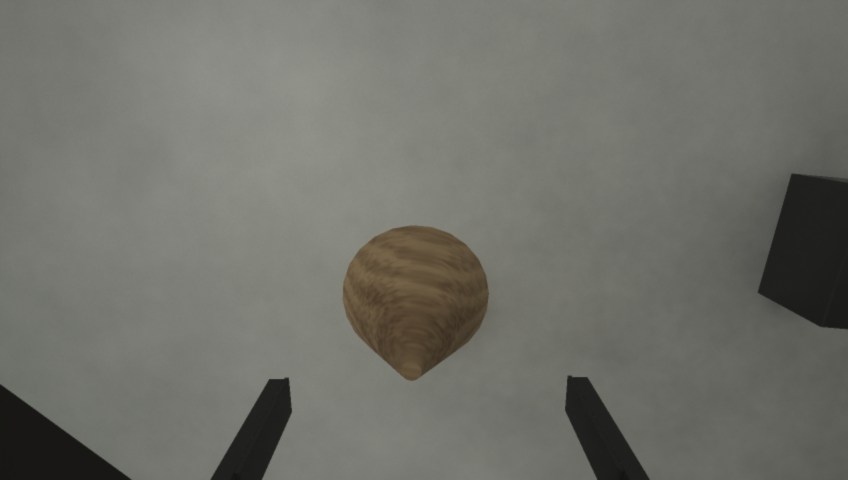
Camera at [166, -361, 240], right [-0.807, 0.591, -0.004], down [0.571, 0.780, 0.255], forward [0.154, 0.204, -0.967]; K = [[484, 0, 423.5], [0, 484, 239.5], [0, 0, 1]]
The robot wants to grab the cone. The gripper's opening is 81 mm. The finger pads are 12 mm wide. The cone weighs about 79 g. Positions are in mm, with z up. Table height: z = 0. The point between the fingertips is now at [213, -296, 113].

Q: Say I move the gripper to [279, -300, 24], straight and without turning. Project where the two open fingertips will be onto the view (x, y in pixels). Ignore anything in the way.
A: [233, 356] and [397, 355]

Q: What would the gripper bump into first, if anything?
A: The cone

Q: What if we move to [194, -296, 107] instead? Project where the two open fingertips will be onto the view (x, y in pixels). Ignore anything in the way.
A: [345, 350] and [615, 348]

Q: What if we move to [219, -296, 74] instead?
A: [307, 343] and [523, 341]
